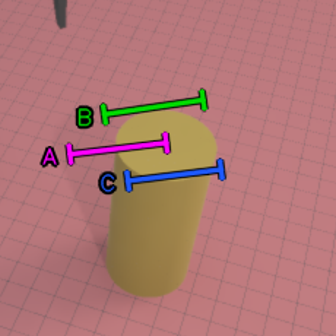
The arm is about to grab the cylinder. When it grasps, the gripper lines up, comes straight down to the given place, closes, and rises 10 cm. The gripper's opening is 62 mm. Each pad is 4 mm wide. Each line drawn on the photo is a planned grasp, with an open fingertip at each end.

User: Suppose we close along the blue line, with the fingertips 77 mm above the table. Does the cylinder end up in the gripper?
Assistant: No.
